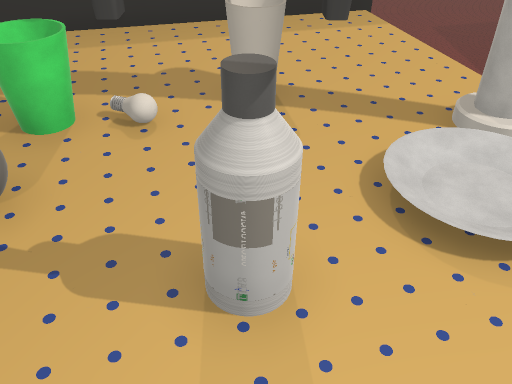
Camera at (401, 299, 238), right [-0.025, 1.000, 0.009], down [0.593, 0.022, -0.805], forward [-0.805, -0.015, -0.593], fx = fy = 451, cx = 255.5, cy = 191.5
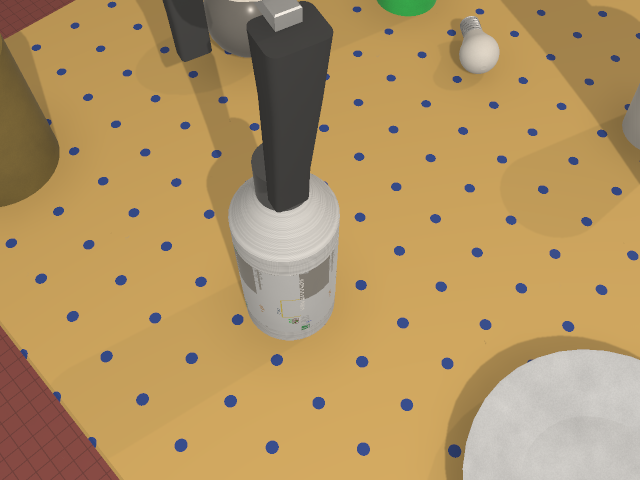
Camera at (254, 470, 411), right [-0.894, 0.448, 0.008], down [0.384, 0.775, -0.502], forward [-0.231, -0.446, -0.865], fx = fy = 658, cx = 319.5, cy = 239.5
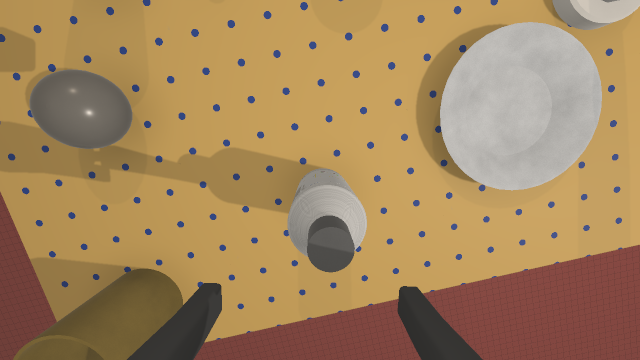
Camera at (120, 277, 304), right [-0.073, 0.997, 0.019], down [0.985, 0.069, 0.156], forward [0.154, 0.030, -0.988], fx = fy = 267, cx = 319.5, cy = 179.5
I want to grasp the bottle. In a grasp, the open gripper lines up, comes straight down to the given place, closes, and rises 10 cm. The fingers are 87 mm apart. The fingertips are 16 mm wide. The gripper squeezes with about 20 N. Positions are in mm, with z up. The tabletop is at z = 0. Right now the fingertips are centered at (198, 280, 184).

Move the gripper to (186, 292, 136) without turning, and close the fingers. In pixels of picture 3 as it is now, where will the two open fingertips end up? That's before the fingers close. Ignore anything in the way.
(265, 239) and (395, 242)

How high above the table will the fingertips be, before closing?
136 mm

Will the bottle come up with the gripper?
Yes.

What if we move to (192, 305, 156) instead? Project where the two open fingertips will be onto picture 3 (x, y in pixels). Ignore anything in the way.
(280, 263) and (426, 265)

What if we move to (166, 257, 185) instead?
(169, 233) and (357, 237)

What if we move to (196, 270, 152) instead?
(223, 262) and (366, 265)

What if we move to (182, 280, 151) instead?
(241, 240) and (384, 243)

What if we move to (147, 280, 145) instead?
(245, 181) and (388, 184)

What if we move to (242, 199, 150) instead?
(109, 322) and (248, 324)

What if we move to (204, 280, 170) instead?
(230, 293) and (389, 295)
